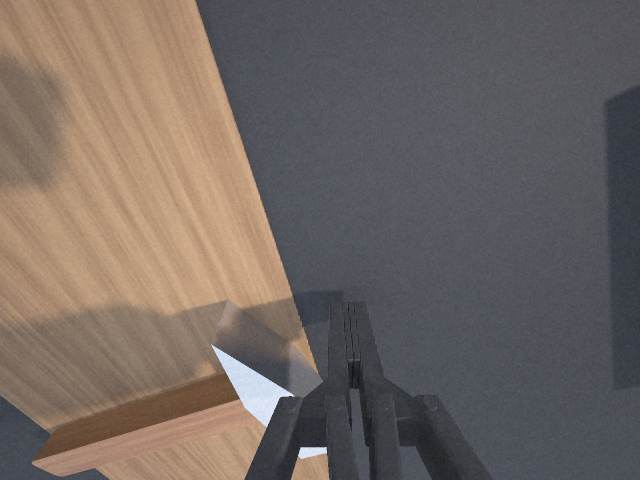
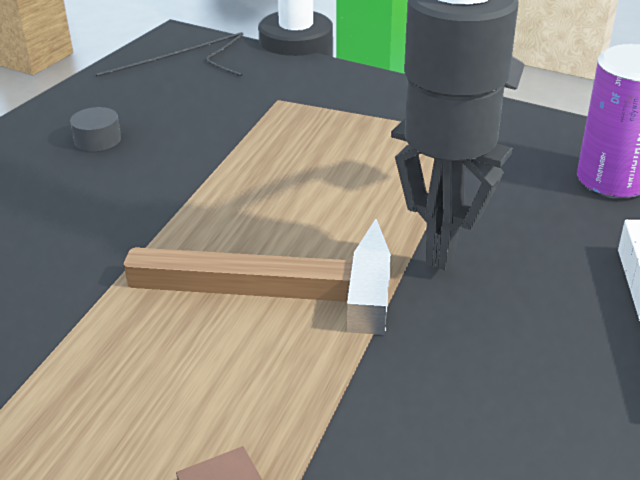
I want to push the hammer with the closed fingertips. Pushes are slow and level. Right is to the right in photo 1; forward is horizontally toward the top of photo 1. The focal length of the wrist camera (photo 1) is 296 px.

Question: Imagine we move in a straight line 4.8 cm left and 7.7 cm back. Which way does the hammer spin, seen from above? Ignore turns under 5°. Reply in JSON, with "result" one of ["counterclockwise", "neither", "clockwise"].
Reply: {"result": "neither"}
